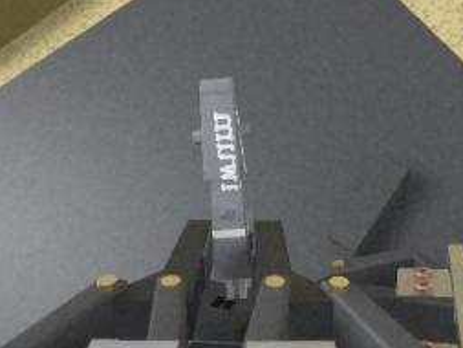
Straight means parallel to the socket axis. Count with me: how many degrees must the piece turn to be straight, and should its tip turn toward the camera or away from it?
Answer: 2 degrees, away from the camera.
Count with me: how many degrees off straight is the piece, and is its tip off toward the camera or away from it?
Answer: 2 degrees, toward the camera.
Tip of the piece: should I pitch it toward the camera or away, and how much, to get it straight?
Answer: Away, 2°
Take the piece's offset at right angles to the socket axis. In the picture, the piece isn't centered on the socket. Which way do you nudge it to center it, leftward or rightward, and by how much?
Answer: Leftward, 4 mm
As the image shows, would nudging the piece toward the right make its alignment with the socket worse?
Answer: Yes
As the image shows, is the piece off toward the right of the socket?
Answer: Yes
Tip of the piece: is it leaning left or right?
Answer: Right.
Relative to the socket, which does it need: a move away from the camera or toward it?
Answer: away
